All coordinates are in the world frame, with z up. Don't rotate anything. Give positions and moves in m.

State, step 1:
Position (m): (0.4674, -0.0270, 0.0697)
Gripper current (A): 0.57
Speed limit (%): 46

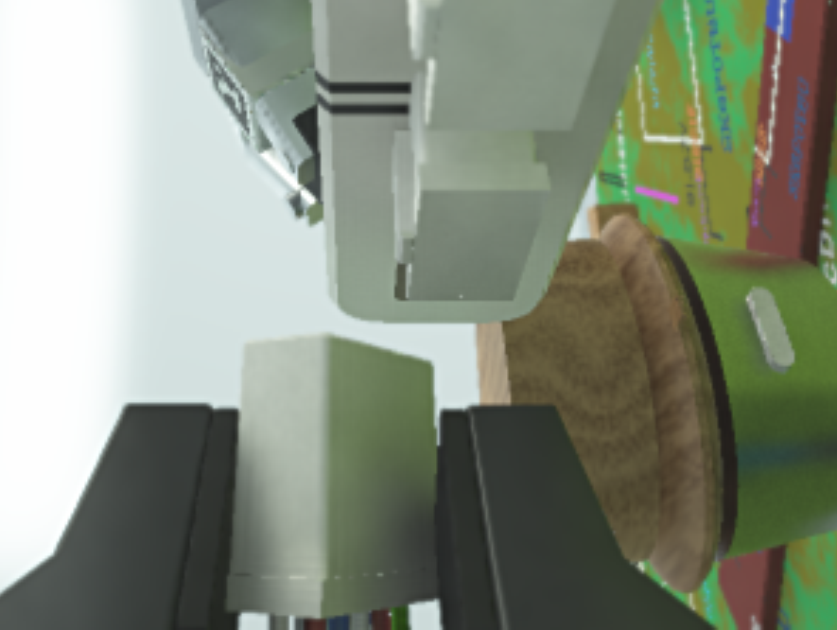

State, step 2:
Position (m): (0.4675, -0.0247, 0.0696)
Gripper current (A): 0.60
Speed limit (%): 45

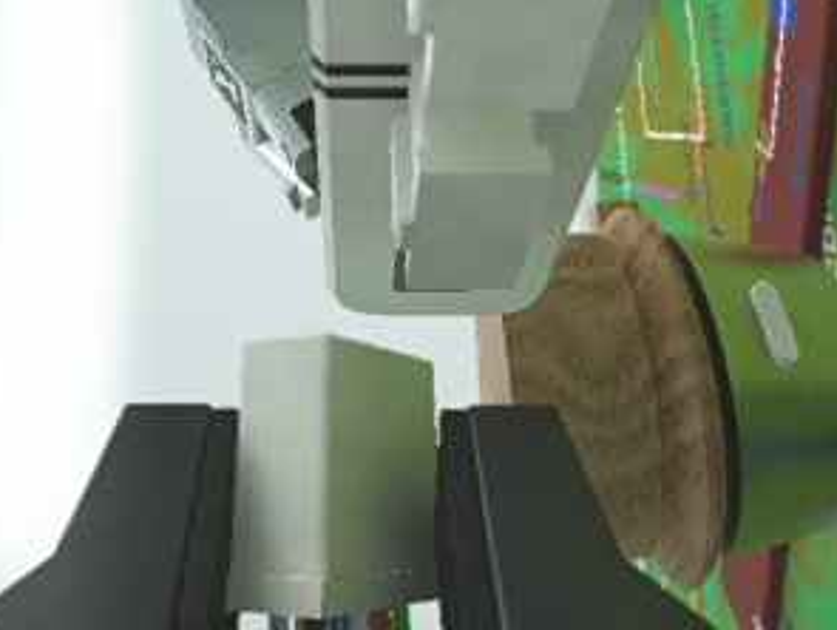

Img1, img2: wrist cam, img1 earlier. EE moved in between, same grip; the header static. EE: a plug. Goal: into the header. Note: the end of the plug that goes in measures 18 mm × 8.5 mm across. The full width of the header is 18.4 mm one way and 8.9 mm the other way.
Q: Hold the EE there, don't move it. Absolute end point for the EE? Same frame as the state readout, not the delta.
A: (0.4675, -0.0247, 0.0696)
